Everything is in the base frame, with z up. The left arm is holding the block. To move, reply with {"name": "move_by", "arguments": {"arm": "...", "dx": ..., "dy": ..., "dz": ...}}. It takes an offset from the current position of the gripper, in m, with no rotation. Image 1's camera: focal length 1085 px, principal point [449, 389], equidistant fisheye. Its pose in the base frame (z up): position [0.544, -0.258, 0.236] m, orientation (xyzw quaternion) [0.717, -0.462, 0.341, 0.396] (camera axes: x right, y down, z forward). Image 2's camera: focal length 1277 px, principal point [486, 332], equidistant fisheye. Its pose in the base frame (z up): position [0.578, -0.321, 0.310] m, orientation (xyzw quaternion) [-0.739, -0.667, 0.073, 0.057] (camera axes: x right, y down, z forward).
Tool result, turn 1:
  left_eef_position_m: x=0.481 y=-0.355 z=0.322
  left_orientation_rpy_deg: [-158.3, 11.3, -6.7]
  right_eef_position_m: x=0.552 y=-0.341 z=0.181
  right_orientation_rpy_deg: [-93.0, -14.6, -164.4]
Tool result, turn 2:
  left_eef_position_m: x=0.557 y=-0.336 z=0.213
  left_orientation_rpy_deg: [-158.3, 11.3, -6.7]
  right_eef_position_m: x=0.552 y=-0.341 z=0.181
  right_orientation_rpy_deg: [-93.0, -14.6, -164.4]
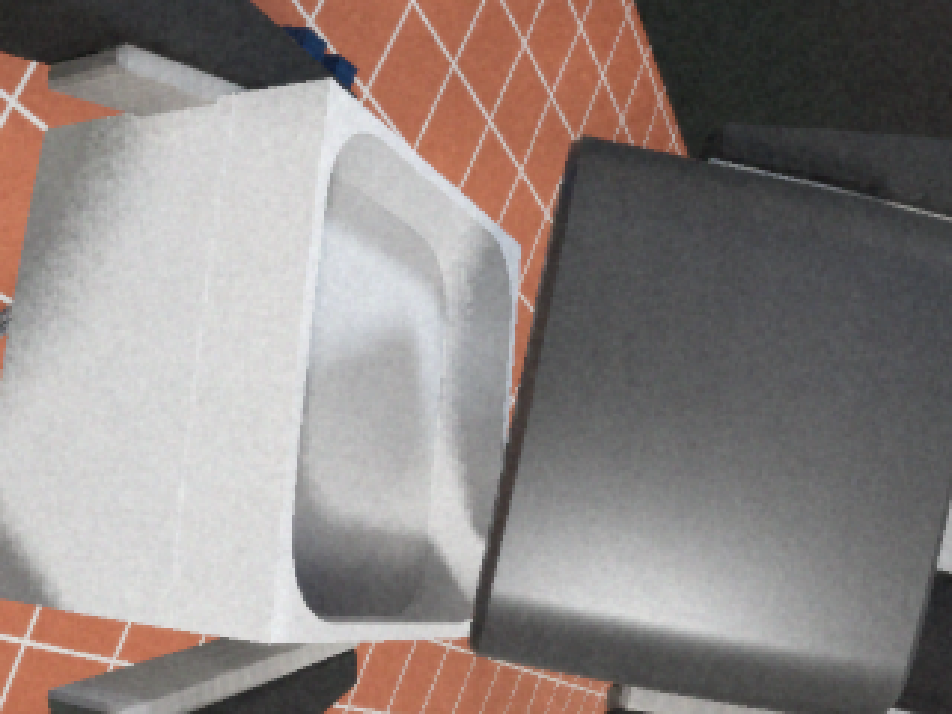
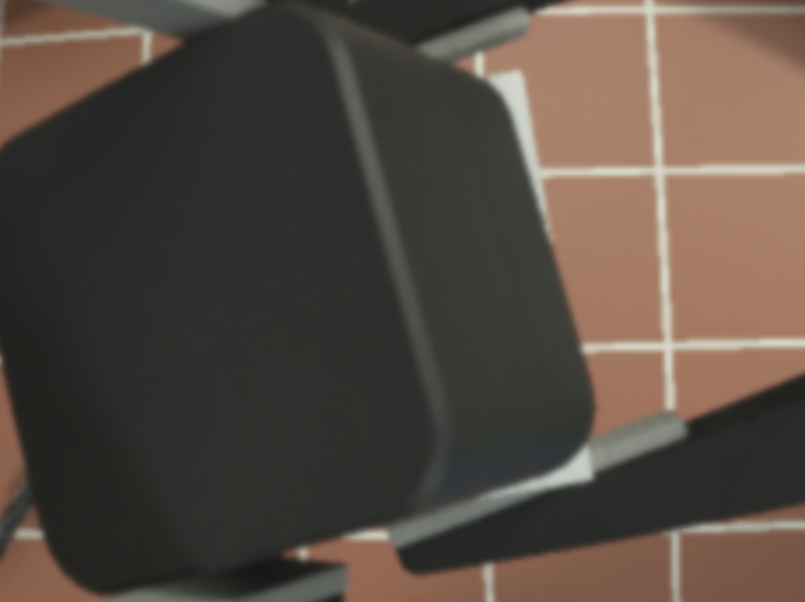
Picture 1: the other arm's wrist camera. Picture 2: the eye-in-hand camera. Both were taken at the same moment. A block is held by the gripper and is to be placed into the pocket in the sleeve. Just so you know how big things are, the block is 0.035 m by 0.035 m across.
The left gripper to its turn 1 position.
{"name": "move_by", "arguments": {"arm": "left", "dx": -0.076, "dy": -0.019, "dz": 0.109}}
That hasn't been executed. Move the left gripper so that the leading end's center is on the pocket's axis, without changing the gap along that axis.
{"name": "move_by", "arguments": {"arm": "left", "dx": 0.000, "dy": -0.003, "dz": 0.000}}
